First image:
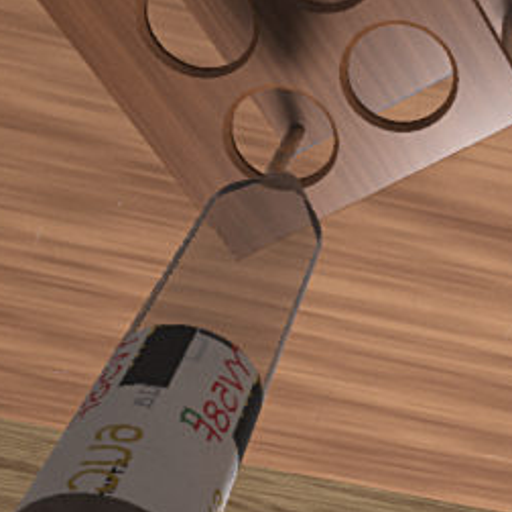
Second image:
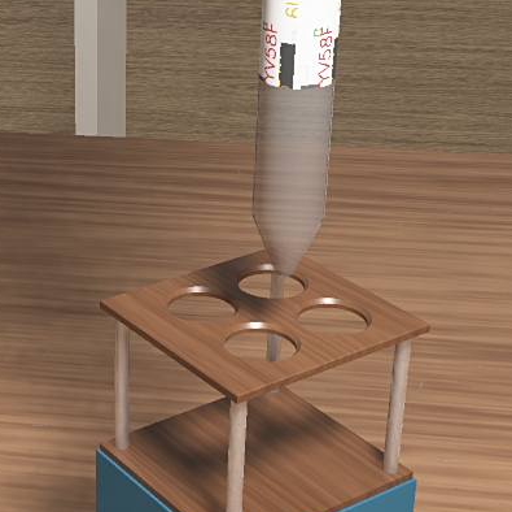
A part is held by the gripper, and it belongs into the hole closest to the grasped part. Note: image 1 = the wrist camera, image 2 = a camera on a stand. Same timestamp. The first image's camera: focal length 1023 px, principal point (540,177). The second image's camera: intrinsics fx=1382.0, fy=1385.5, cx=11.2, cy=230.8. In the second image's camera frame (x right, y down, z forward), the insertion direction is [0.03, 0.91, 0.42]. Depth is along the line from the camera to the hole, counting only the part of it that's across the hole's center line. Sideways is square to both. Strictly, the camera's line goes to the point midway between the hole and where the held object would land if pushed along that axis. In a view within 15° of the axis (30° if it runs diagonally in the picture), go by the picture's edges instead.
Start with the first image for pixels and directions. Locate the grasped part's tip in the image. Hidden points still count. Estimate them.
(285,184)
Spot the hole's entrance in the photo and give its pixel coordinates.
(280,139)
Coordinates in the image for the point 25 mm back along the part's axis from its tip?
(254,248)
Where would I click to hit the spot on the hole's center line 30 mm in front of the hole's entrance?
(245,203)
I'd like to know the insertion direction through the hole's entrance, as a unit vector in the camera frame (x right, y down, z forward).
[0.00, -0.45, 0.89]
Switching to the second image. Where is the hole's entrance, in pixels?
(260,341)
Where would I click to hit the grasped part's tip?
(284,272)
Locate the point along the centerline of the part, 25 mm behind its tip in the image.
(289,198)
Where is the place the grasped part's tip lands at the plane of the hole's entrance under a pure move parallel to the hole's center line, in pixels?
(280,339)
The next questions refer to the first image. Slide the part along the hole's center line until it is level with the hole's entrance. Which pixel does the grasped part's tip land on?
(310,134)
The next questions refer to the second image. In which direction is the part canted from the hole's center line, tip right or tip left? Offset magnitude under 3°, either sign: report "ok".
ok
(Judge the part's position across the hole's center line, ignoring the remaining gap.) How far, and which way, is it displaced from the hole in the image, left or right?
6.1 mm right
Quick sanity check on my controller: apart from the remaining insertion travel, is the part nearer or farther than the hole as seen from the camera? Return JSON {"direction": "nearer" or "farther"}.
{"direction": "farther"}
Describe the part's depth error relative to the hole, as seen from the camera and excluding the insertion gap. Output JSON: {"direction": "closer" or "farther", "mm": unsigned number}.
{"direction": "farther", "mm": 2.6}
